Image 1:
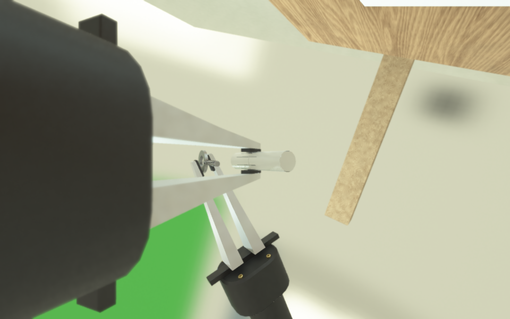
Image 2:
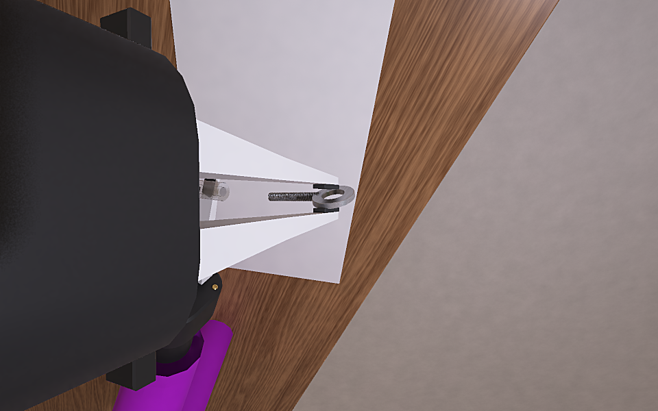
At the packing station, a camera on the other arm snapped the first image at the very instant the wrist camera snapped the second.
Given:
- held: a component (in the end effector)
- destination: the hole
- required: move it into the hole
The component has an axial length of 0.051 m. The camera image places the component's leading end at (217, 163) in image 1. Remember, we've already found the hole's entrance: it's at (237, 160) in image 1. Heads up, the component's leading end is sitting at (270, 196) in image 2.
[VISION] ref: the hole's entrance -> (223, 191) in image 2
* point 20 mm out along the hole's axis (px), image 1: (225, 160)
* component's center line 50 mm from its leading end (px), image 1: (199, 161)
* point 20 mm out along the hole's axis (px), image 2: (248, 194)
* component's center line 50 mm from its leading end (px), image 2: (351, 196)
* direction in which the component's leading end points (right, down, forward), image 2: [-0.90, -0.01, 0.43]
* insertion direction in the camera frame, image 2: [-0.90, -0.10, 0.42]
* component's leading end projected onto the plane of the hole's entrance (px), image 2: (219, 191)
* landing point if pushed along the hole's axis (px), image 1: (239, 164)
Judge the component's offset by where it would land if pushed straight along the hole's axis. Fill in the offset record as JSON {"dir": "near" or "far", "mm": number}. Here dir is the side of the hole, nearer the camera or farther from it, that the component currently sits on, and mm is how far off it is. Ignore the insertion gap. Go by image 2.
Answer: {"dir": "near", "mm": 3.1}
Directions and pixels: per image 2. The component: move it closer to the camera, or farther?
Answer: Farther
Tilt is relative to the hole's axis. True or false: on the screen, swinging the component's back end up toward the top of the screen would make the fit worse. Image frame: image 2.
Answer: True
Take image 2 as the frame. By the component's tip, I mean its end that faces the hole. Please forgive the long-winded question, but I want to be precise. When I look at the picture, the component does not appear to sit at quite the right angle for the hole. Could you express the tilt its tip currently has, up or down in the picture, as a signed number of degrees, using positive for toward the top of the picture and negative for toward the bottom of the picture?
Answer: -5°
